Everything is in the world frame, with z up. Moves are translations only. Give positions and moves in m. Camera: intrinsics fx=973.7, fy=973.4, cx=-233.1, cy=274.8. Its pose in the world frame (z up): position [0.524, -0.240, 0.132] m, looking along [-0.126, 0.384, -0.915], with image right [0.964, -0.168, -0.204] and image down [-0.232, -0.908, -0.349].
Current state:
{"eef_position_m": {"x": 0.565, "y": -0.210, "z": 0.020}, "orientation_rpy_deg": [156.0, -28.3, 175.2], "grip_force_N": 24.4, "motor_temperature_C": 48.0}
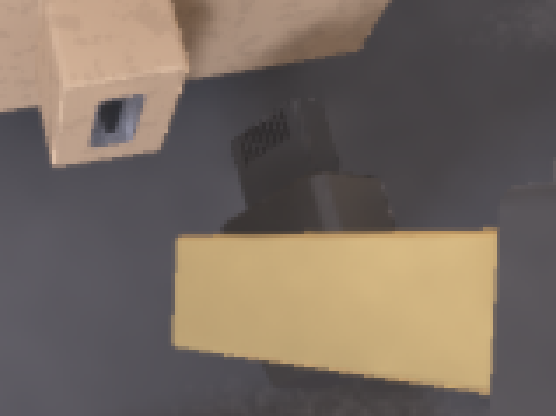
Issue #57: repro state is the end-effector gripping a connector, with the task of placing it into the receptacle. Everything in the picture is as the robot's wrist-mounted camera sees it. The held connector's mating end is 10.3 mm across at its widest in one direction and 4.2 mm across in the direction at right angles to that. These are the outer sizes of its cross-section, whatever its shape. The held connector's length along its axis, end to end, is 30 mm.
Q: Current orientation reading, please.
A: [156.0, -28.3, 175.2]
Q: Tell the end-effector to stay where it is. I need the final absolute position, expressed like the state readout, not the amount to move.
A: {"x": 0.565, "y": -0.210, "z": 0.020}
